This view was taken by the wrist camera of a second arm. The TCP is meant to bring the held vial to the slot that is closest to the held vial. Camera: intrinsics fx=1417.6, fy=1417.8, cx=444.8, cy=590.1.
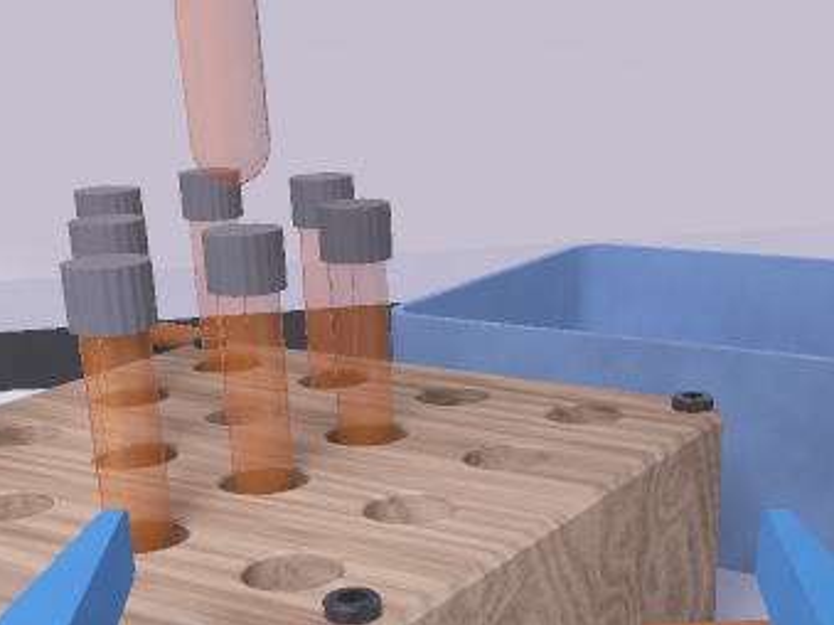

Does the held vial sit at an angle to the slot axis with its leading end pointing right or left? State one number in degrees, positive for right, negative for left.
1
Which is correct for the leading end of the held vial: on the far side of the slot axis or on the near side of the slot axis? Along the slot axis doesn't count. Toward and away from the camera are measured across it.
far side
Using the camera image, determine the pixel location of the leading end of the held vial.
(234, 184)
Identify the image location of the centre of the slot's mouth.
(293, 569)
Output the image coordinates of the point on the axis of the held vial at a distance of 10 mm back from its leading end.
(224, 86)
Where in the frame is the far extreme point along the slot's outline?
(291, 551)
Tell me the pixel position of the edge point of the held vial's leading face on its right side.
(252, 183)
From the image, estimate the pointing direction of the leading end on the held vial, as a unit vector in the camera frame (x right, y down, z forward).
[0.05, 0.91, 0.40]
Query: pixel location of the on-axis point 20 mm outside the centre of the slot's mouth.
(279, 406)
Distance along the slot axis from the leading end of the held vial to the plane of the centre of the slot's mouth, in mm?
44.0 mm
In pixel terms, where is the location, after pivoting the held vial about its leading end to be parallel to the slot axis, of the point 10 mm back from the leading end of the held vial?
(225, 86)
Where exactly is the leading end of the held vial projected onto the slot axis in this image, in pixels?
(261, 186)
